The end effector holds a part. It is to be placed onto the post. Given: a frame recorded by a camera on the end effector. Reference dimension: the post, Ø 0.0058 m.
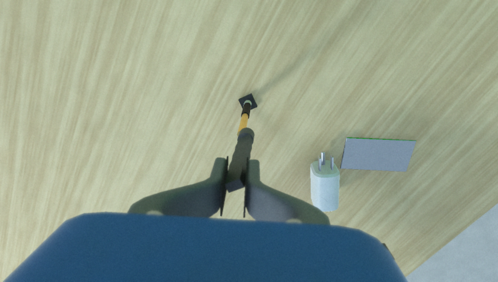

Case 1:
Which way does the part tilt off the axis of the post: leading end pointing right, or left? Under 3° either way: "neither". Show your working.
Leading end at [246, 134]
50 mm back along its center line: [237, 171]
If it were straight, that would be at [240, 172]
The difference has a component of 3.4 px left
At about 2.01 px/mm, that's 3.4 / 2.01 = 1.7 mm
Its back end leans asin(1.7 / 50) = 2° that way, so its leading end points right
Final answer: neither

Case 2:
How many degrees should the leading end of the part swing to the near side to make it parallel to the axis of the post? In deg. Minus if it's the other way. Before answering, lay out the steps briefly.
Leading end at [246, 134]
50 mm back along its center line: [237, 171]
If it were straight, that would be at [240, 172]
The difference has a component of 0.4 px to the near side
At about 1.73 px/mm, that's 0.4 / 1.73 = 0.2 mm
Its back end leans asin(0.2 / 50) = 0° that way
Final answer: 0

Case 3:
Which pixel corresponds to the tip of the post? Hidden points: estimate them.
[241, 134]

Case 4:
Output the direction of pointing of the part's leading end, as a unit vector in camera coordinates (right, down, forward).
[0.08, -0.37, 0.92]

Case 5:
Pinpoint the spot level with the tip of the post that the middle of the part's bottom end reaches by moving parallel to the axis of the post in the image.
[246, 134]
